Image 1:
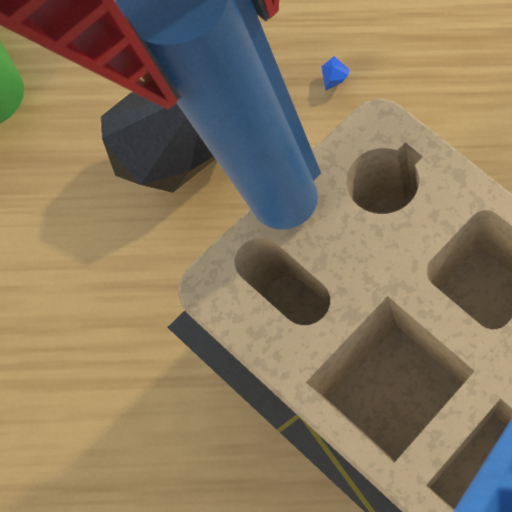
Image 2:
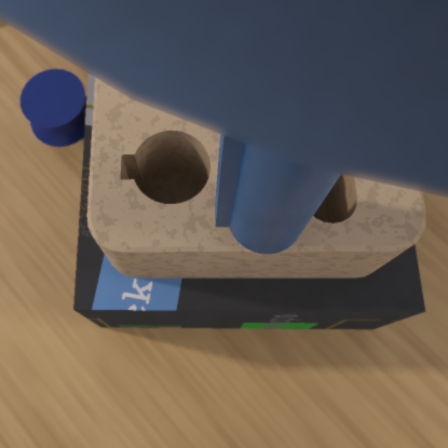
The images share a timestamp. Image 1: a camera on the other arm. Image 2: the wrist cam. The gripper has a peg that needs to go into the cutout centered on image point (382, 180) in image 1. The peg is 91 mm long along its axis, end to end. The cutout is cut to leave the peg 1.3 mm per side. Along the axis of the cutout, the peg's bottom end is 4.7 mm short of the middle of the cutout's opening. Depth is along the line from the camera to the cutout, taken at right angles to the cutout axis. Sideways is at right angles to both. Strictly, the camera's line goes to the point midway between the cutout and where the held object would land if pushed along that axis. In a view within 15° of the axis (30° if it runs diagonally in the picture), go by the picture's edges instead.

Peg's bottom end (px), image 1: [284, 198]
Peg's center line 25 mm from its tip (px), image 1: [263, 161]
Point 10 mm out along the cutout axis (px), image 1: [379, 166]
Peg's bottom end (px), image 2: [265, 216]
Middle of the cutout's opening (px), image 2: [171, 166]
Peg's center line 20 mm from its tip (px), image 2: [273, 195]
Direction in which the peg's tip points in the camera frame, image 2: [0.08, 0.37, 0.92]
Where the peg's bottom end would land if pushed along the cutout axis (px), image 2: [263, 220]
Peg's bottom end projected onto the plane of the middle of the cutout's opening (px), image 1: [287, 204]
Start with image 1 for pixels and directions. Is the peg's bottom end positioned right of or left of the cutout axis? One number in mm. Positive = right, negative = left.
-32
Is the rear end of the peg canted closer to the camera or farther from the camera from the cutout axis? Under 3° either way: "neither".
neither
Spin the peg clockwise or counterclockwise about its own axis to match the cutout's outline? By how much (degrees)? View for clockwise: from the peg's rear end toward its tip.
1° clockwise
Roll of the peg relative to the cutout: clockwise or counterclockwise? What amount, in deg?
1° counterclockwise
